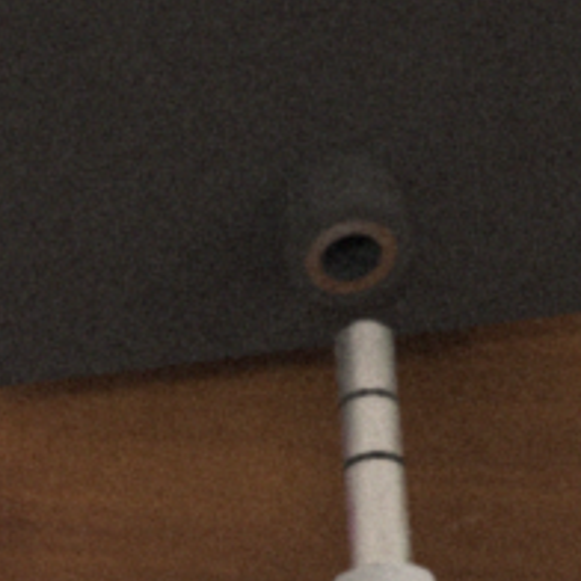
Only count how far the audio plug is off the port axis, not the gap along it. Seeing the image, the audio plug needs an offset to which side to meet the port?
The right
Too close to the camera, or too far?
Too far.
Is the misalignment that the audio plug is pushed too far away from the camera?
Yes
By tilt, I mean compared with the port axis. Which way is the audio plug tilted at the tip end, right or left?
Right
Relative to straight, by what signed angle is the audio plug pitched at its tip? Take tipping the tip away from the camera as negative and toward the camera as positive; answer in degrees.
+11°
